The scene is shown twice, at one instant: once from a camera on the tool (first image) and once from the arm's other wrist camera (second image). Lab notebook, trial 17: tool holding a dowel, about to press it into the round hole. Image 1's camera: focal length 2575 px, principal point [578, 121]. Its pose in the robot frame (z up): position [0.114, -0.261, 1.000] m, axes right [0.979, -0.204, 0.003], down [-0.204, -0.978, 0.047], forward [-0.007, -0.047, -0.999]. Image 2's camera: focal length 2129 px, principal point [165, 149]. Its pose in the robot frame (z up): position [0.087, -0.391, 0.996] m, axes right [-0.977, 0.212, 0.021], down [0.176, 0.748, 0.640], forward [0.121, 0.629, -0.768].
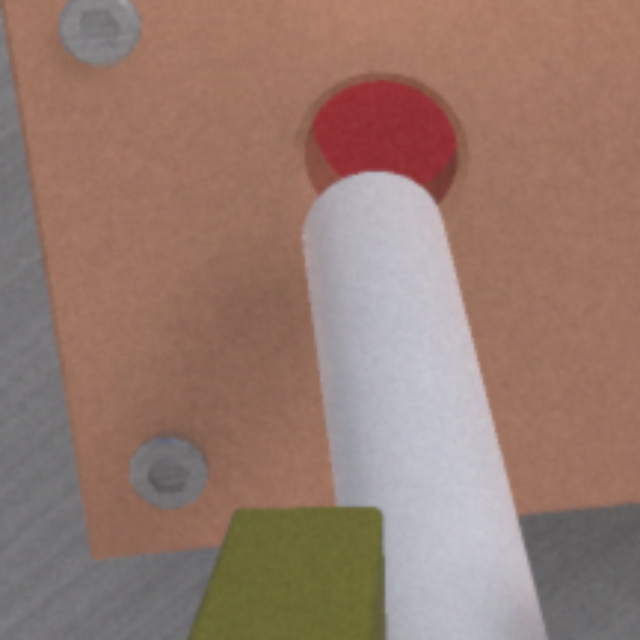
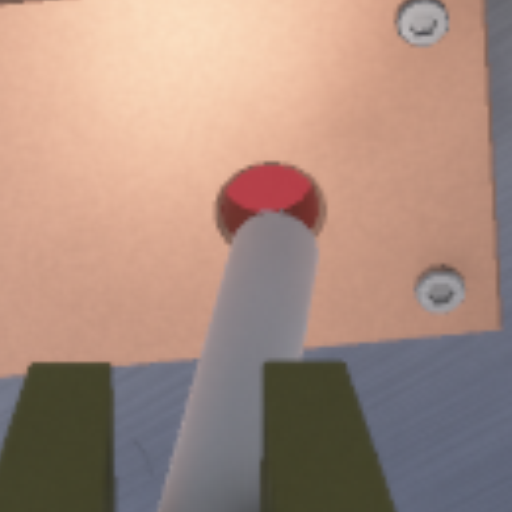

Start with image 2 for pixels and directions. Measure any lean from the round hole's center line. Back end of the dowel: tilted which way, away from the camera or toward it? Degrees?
Toward the camera, 7.9°
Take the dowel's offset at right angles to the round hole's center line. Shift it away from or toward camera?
Away
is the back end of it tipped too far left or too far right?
left
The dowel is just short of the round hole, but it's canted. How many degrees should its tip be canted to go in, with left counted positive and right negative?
+6.7°
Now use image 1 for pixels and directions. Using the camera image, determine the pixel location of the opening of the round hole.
[381, 157]
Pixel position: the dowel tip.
[373, 236]
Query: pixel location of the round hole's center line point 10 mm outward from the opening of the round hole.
[371, 210]
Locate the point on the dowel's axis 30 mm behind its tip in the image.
[430, 537]
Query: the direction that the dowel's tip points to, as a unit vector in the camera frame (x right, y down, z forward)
[-0.15, -0.38, 0.91]
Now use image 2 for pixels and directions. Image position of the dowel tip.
[274, 253]
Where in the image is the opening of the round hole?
[270, 211]
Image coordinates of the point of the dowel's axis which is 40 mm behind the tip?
[222, 487]
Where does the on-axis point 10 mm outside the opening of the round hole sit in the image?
[275, 269]
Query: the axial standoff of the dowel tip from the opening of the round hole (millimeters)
9.9 mm
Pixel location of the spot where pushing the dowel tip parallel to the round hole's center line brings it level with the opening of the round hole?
[269, 197]
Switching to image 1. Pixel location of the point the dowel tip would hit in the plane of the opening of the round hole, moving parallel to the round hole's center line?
[382, 182]
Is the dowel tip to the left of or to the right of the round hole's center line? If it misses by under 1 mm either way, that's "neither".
neither
